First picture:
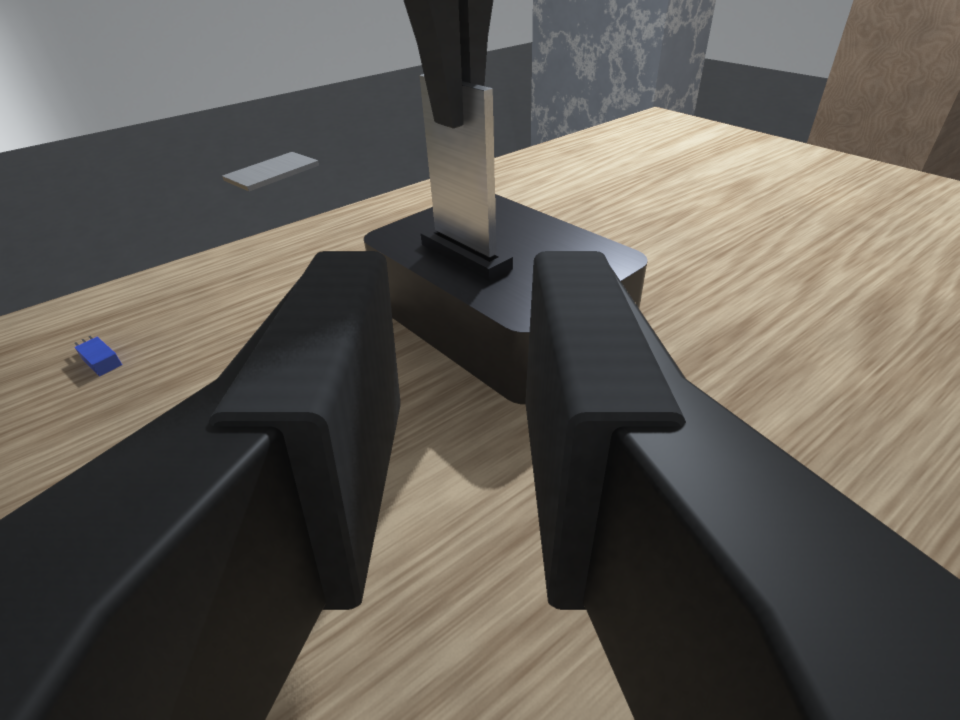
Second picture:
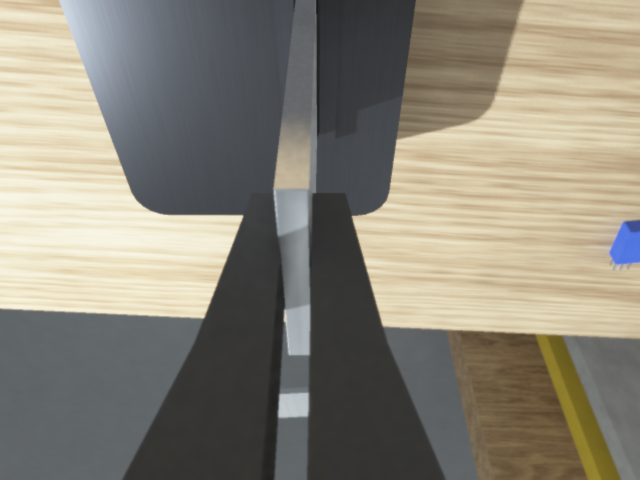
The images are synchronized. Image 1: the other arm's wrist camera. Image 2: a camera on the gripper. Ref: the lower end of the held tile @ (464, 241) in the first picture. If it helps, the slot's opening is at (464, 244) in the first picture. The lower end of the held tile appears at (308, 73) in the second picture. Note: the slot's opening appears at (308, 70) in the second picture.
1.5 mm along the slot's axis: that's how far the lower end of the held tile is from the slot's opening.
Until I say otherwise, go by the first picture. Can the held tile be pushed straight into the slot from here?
Yes. It's lined up and straight, so slide it straight in.
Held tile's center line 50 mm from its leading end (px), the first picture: (457, 135)
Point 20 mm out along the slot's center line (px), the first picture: (462, 205)
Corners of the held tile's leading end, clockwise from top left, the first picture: (435, 230), (441, 227), (496, 254), (489, 257)
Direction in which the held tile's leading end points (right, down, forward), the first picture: [0.04, 0.77, 0.63]
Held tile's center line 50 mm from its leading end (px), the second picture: (301, 199)
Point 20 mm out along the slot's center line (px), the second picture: (306, 111)
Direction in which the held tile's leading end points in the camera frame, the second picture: [0.01, -0.72, 0.69]
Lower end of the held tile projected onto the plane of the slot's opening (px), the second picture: (308, 70)
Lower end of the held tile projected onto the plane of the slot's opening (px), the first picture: (464, 244)
